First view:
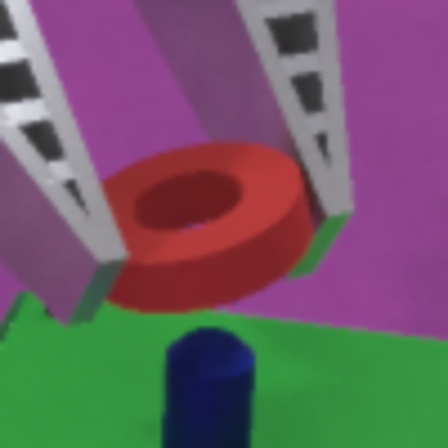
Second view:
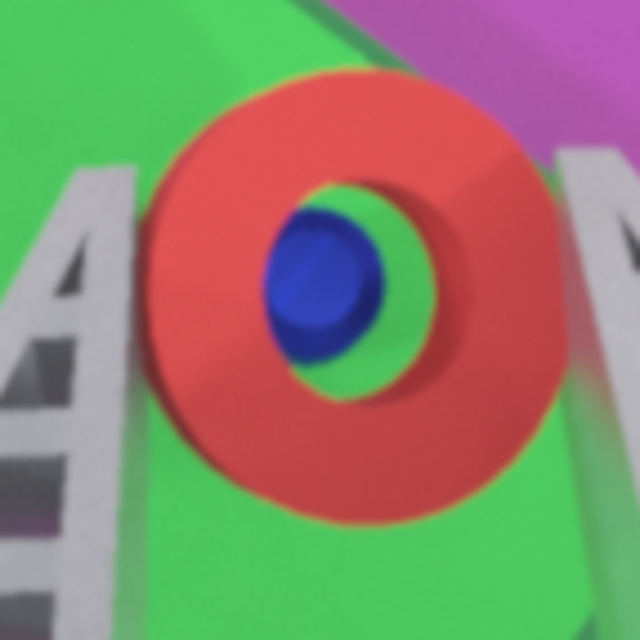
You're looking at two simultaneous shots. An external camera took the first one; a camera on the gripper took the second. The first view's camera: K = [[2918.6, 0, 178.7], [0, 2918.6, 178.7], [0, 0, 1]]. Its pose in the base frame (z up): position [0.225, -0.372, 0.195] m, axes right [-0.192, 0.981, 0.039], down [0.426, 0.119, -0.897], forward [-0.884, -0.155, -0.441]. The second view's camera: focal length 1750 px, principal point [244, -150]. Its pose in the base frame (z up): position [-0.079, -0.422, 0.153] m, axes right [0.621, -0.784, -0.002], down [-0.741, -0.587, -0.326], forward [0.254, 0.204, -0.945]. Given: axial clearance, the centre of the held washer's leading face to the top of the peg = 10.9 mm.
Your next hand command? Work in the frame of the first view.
Tilt the held washer's top 14.7° right and 3.1° farther from the camera, pivoting on its bottom. Shift the held washer 1.7 mm right and 1.0 mm closer to the camera. Then slide it straight on.
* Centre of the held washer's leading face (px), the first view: [200, 252]
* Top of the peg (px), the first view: [211, 340]
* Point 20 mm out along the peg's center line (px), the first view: [219, 186]
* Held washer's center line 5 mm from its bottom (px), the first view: [191, 215]
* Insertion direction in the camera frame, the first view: [-0.04, 0.90, 0.44]
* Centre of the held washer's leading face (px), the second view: [334, 290]
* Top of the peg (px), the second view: [312, 278]
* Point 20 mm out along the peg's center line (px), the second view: [324, 247]
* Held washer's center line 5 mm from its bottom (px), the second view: [359, 290]
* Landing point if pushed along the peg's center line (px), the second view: [327, 304]
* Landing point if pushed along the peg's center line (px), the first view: [196, 335]
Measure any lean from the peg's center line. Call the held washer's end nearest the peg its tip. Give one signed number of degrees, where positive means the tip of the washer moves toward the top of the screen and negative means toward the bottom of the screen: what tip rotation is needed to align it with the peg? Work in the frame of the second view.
-4.4
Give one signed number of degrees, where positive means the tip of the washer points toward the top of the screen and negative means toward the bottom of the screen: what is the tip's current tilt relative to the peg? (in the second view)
4.4
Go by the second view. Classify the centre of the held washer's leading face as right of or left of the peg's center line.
Right
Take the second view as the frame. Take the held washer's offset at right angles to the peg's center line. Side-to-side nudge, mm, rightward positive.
-1.0 mm
